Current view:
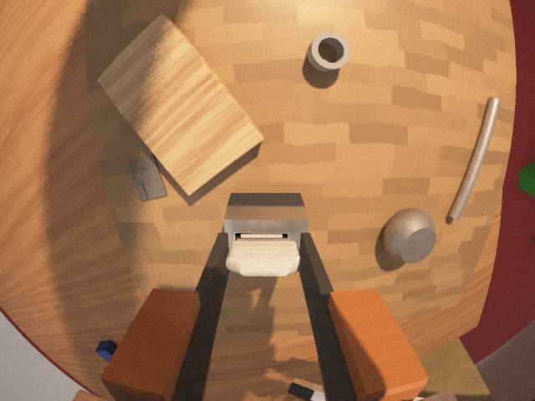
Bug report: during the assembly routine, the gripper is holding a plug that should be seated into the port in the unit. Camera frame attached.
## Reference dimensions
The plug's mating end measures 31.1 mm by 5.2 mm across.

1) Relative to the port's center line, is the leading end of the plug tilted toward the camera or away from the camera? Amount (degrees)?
Away, 7°

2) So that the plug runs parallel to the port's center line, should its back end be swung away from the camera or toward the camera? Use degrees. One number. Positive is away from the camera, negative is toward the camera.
7

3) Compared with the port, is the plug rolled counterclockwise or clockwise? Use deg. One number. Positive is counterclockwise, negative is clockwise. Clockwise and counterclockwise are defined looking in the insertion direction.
0

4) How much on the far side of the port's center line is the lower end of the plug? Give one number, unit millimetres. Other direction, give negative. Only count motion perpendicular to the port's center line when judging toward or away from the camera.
0.0

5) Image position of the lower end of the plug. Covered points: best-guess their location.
[264, 242]

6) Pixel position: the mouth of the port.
[261, 237]

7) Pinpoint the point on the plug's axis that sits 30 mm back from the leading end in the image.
[264, 270]

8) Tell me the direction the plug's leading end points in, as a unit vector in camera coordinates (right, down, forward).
[-0.01, -0.28, 0.96]

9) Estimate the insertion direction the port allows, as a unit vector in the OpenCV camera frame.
[-0.01, -0.40, 0.92]

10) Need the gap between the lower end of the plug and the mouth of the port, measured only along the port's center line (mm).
5.8 mm

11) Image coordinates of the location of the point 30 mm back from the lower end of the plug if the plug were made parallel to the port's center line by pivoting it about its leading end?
[264, 276]

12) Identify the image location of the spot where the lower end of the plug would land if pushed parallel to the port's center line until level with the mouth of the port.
[264, 237]
